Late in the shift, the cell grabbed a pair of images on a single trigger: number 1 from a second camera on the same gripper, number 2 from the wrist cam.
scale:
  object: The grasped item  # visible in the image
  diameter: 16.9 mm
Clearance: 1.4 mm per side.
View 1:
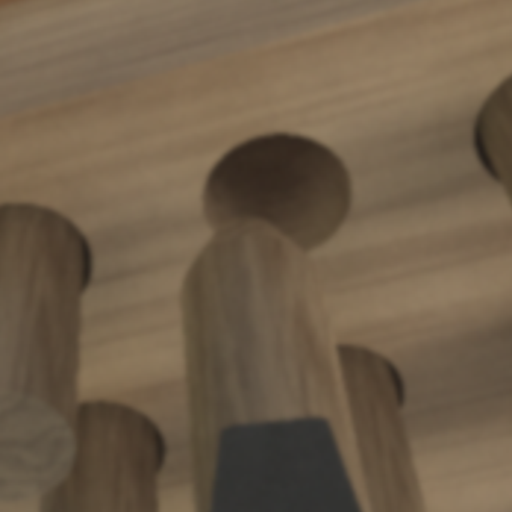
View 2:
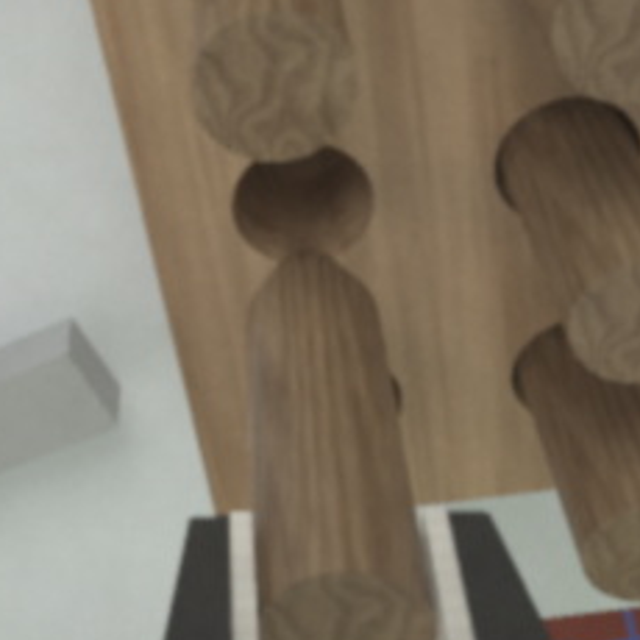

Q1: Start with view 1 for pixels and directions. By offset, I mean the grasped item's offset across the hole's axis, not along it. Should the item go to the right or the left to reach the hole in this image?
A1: The right
